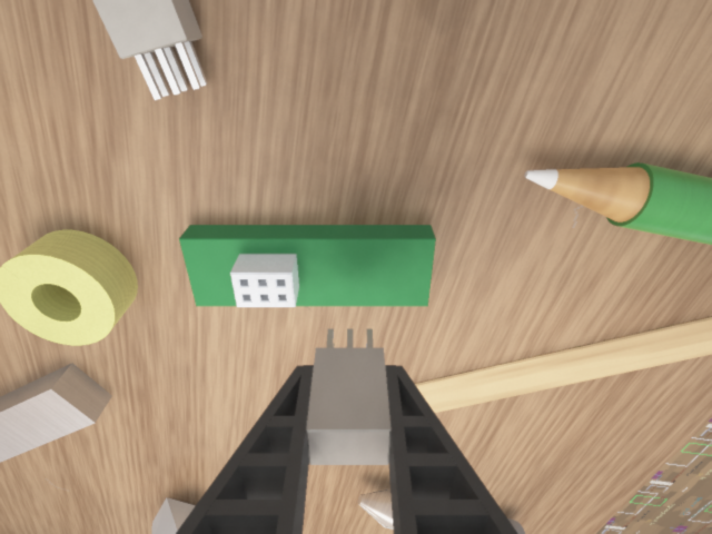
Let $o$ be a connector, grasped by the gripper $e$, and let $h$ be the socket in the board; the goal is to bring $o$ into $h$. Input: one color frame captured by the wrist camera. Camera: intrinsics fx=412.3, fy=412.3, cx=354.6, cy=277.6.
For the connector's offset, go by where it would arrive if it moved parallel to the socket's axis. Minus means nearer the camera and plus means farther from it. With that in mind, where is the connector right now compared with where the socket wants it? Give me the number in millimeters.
+2.5 mm

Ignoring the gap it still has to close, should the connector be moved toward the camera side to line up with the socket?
Yes

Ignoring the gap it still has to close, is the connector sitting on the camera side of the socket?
No

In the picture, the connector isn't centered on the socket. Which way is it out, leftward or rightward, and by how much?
Rightward, 25.4 mm

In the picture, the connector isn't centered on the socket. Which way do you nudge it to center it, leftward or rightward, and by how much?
Leftward, 25.4 mm

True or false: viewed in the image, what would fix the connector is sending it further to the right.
False
